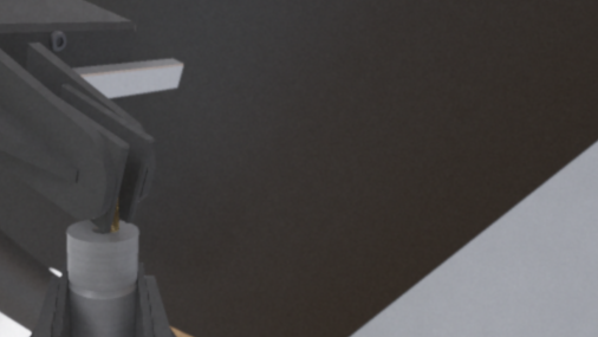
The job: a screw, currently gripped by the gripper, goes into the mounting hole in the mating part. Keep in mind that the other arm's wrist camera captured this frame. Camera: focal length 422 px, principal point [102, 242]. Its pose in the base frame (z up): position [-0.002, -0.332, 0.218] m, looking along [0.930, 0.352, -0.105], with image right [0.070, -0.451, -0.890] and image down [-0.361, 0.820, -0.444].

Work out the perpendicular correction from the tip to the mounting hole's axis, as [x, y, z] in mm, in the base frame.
[2.4, 1.1, 2.1]
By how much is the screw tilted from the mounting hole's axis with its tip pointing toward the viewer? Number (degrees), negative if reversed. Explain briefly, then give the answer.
Tip at [112, 229]
10 mm back along its center line: [111, 189]
If it were straight, that would be at [113, 184]
The difference has a component of 2.8 px toward the viewer
At about 1.13 px/mm, that's 2.8 / 1.13 = 2.5 mm
Its rear end leans asin(2.5 / 10) = 14° that way, so its tip points away from the viewer
=> -14
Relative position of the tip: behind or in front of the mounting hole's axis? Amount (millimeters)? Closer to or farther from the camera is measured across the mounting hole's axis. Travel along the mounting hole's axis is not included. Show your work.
Tip at [112, 229], mounting hole at [102, 230]
Gap along the axis ≈ 1.1 mm
Pushed straight in, it lands at [112, 233]
Its miss has a component of 3.8 px toward the viewer
Scale that way ≈ 1.5 px/mm
Offset = 3.8 / 1.5 = 2.5 mm
=> In front, 2.5 mm
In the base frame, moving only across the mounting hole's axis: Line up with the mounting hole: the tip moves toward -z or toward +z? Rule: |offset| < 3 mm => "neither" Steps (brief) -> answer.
Move to the right ≈ -2.3 mm, along [0.06, -0.45, -0.89]
Move away from the viewer ≈ 2.5 mm, along [1.00, 0.03, 0.05]
z: -2.3 × -0.89 + 2.5 × 0.05 = 2.2 mm
=> neither
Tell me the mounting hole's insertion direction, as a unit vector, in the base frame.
[0.00, 0.89, -0.45]
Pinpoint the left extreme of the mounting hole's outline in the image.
[93, 230]
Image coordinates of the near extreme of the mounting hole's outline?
[102, 233]
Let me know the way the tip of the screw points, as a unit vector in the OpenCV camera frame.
[0.05, 0.81, 0.58]
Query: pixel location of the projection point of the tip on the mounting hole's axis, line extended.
[102, 225]
